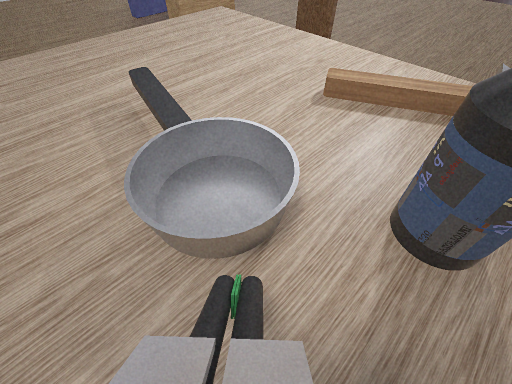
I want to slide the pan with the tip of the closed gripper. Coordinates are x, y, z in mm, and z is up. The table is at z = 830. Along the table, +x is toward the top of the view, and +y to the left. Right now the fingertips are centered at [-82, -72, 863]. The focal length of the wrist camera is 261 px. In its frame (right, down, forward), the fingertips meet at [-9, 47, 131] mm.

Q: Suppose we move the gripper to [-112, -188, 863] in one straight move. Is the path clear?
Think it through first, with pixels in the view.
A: Path of the gripper's tip: [238, 284] to [507, 352]
Height above the table: 33 mm to 33 mm
Nothing is in the way.
Answer: Yes.
